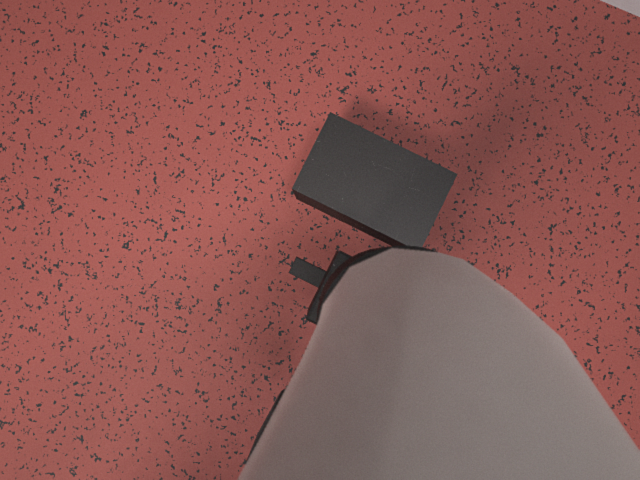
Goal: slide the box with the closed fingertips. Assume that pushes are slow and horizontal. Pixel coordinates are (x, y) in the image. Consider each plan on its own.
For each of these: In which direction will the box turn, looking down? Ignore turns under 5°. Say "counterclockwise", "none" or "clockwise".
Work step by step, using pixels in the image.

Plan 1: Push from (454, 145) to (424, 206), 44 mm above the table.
Center of mass: (370, 187)
Looking along the push, its line passes 46 mm left of the center of mass.
Pushing on the left turns it clockwise.
Answer: clockwise

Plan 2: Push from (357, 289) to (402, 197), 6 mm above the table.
Center of mass: (370, 187)
Looking along the push, its line passes 31 mm right of the center of mass.
Pushing on the right turns it counterclockwise.
Answer: counterclockwise
